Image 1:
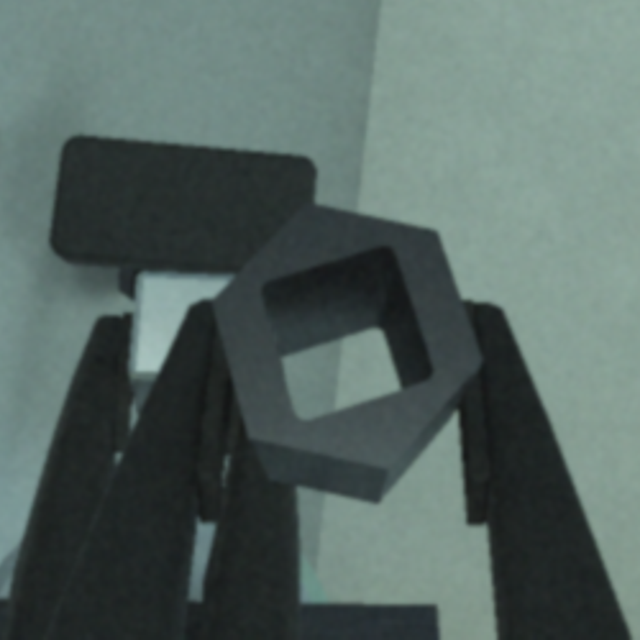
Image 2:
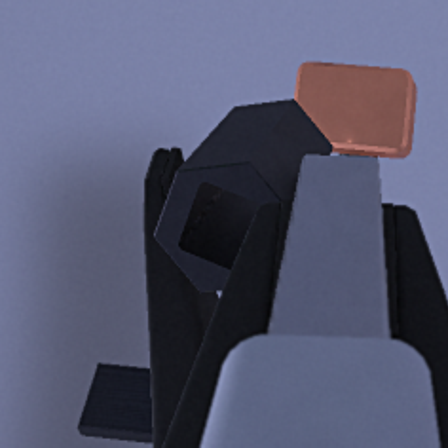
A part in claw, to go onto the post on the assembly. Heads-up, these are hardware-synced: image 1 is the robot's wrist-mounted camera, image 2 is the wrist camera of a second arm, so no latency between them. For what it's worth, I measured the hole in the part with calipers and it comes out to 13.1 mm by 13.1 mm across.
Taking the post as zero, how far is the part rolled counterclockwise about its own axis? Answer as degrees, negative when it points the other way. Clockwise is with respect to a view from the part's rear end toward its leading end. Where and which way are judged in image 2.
19

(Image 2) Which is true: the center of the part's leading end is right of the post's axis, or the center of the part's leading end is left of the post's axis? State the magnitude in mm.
17.3 mm left

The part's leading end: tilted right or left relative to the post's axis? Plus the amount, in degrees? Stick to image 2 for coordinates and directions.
7° left

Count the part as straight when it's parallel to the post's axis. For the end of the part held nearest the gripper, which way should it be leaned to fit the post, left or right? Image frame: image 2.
left

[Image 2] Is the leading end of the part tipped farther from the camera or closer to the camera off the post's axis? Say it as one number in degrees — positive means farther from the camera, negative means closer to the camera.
4

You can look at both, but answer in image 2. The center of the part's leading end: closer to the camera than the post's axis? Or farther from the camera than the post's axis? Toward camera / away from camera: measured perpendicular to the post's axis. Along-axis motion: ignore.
farther

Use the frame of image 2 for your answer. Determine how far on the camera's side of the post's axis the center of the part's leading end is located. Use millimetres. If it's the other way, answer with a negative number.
-11.2
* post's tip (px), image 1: [186, 325]
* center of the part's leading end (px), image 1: [345, 396]
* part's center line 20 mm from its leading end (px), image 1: [345, 366]
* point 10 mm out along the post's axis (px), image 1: [188, 311]
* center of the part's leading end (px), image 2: [224, 228]
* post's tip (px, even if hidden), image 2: [339, 191]
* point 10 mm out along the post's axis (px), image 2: [340, 173]
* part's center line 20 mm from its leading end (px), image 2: [252, 186]
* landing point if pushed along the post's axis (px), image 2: [223, 232]
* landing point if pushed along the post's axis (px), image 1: [343, 397]
